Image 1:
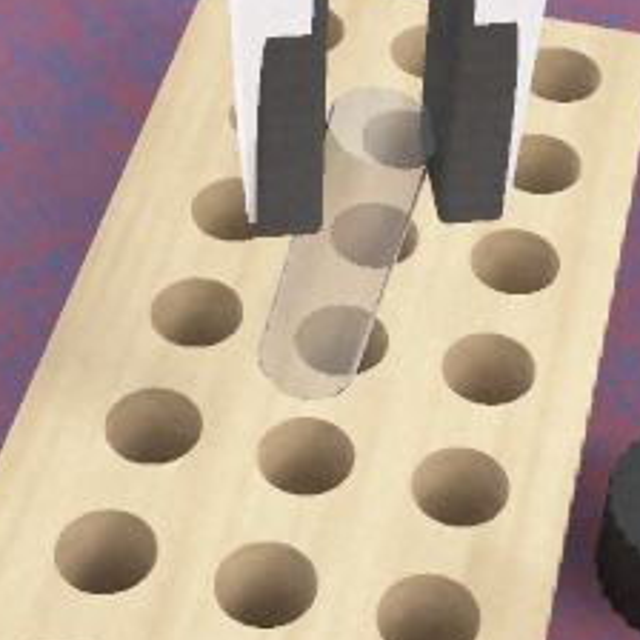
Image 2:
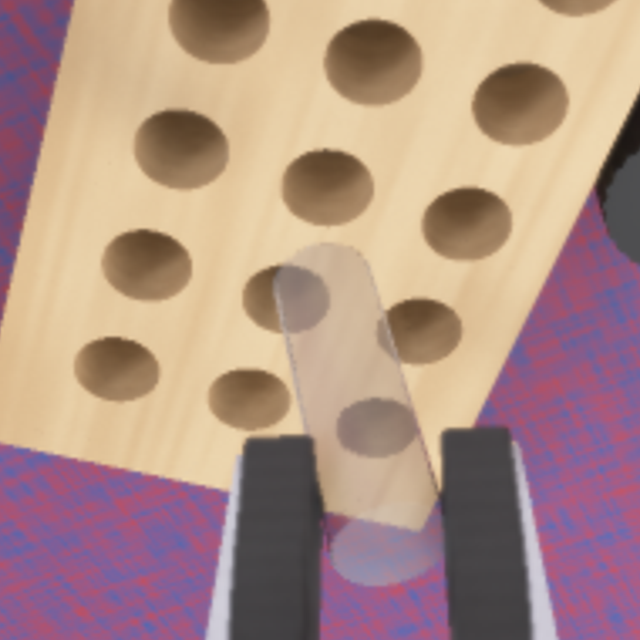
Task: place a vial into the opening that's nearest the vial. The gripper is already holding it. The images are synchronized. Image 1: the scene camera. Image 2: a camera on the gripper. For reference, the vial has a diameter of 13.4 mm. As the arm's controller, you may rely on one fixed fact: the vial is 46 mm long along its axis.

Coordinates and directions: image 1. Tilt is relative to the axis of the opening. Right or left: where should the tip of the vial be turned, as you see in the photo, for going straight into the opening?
right

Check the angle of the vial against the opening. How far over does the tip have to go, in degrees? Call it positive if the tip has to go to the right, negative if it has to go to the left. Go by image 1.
+11°
